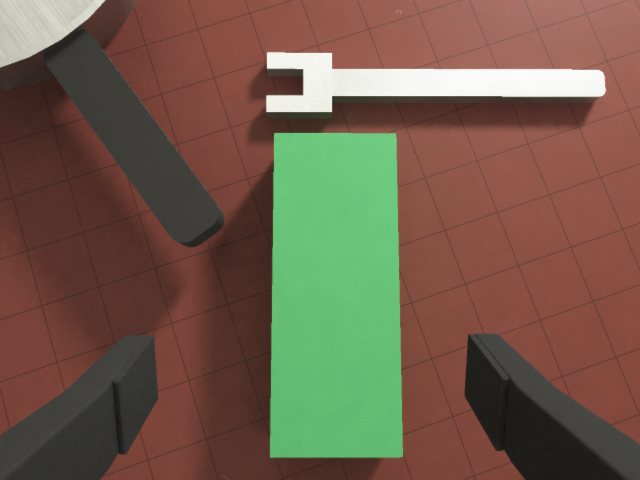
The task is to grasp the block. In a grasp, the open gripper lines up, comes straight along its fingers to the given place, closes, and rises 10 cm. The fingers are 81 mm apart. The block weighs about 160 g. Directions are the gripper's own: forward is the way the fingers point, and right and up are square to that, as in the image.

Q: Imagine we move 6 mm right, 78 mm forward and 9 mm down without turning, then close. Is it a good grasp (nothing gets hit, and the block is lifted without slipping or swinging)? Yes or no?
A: Yes

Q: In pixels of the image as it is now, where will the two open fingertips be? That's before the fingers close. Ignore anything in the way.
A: (228, 303) and (424, 302)

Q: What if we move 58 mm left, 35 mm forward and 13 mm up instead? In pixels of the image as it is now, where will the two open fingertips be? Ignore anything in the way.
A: (3, 281) and (256, 280)

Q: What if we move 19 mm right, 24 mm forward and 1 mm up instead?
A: (242, 329) and (505, 328)

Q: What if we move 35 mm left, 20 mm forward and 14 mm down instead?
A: (60, 381) and (328, 379)

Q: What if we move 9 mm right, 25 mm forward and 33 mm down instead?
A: (214, 426) and (465, 424)
